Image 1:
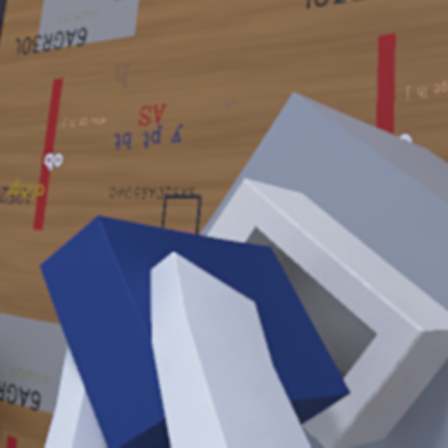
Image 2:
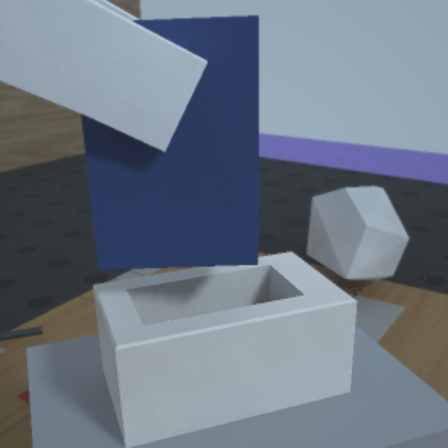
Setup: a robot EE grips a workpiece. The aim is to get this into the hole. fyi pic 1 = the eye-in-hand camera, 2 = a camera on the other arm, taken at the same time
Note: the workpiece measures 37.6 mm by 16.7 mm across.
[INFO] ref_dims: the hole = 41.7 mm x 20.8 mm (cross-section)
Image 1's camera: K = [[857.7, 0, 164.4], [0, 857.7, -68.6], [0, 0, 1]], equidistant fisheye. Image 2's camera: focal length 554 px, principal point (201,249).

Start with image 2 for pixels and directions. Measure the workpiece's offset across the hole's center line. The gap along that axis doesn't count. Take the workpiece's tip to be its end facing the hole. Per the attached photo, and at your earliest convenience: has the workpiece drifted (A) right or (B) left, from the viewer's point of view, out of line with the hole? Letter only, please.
B

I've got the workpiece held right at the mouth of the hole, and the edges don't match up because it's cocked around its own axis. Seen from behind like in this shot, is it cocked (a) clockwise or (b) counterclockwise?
a

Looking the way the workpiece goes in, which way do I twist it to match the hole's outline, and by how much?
Counterclockwise, 18°

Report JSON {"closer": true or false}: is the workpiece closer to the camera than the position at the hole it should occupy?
{"closer": true}

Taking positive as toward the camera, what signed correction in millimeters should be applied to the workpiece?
-1.5 mm
